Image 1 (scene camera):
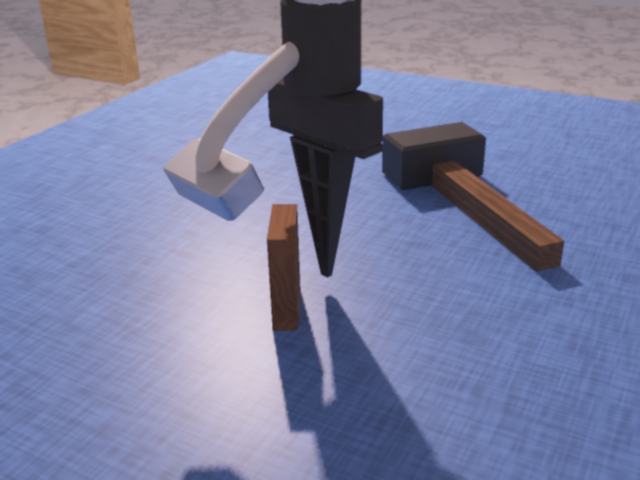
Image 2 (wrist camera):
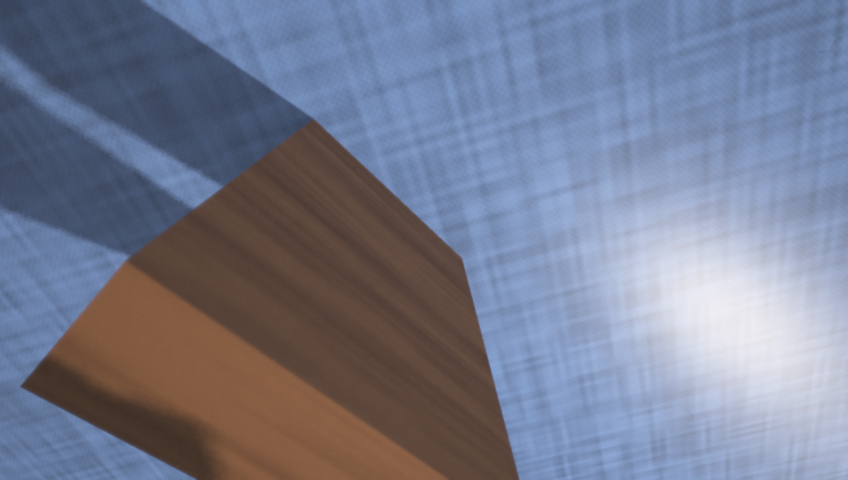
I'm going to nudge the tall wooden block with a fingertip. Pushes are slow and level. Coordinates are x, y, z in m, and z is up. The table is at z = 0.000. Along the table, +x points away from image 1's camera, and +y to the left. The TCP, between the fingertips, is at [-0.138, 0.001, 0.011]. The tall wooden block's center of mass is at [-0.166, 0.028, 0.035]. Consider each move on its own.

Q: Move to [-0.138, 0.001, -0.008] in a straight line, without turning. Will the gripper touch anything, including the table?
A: Yes

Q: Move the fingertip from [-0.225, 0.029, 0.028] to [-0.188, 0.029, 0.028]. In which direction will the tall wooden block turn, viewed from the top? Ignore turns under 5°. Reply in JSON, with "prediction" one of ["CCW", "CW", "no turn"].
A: {"prediction": "no turn"}
